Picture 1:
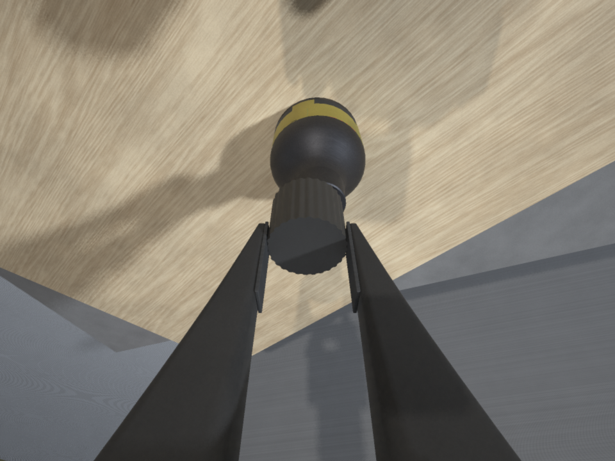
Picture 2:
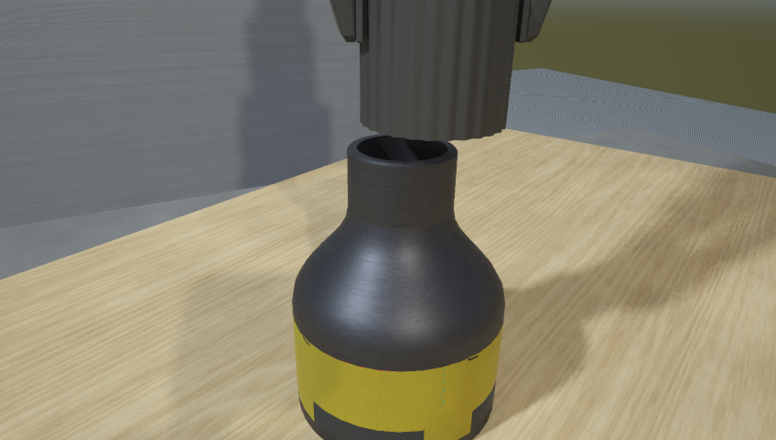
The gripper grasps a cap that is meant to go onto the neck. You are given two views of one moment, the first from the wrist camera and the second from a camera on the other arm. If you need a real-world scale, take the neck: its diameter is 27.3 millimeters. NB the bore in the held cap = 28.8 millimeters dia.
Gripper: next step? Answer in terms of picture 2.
Shift the cap 7.0 mm left and 2.4 mm away from the camera. Then push it straight on.
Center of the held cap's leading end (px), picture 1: (307, 207)
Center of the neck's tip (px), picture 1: (319, 205)
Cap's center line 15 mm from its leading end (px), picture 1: (307, 227)
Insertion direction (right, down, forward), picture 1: [0.00, -0.66, 0.75]
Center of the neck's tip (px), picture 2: (402, 147)
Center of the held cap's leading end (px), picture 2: (432, 121)
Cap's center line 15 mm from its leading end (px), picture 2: (435, 55)
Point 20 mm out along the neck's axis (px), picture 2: (404, 62)
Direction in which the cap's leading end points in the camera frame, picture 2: [-0.01, 0.91, 0.41]
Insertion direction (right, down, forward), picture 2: [-0.01, 0.91, 0.41]
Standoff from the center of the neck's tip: 7.2 mm
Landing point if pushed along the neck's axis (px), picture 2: (431, 150)
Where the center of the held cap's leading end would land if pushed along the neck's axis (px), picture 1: (307, 199)
